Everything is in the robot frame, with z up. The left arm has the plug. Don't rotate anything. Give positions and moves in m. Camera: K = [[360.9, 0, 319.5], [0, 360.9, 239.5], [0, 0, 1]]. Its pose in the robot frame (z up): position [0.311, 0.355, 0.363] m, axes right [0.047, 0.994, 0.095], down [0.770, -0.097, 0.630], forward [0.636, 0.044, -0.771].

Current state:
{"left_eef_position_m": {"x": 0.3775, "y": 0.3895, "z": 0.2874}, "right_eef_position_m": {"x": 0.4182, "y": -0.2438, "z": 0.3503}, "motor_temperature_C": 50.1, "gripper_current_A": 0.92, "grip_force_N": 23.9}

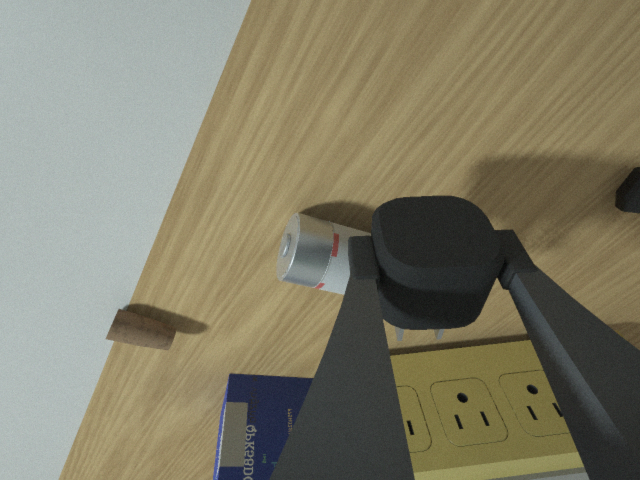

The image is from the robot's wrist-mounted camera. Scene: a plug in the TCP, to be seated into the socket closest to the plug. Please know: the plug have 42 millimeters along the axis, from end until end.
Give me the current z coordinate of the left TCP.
0.2874 m
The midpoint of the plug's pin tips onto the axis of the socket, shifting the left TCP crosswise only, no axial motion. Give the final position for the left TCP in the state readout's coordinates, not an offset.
{"x": 0.3775, "y": 0.3896, "z": 0.2864}
